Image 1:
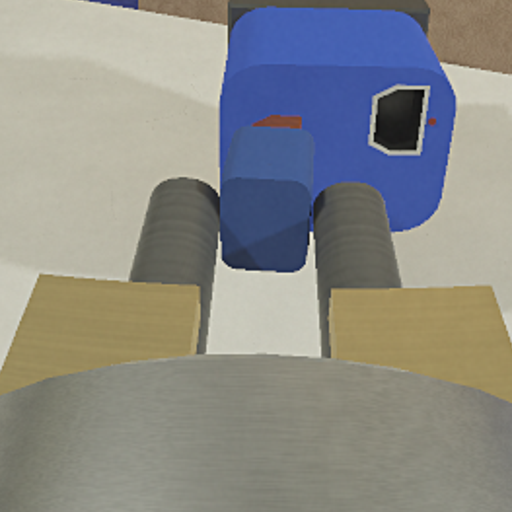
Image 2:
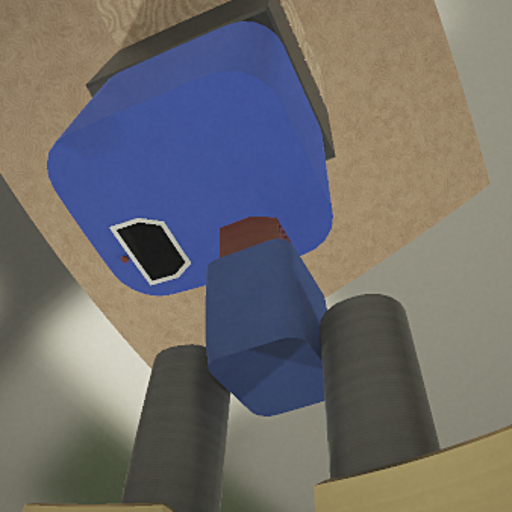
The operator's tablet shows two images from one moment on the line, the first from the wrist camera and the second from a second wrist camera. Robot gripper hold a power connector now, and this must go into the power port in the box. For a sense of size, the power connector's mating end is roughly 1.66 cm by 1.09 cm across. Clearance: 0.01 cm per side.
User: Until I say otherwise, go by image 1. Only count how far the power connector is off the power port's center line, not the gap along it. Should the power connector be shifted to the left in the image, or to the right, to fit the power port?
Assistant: It should be shifted to the right.
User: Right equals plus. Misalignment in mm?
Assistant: -29.0 mm
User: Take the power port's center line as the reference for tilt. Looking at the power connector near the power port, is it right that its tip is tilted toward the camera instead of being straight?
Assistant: No
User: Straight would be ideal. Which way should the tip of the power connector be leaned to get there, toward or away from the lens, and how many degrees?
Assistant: Toward the lens, 6°
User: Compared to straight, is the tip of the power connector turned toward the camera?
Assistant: No
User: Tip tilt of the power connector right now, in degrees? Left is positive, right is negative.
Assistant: -2°
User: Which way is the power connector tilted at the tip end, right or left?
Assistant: Right
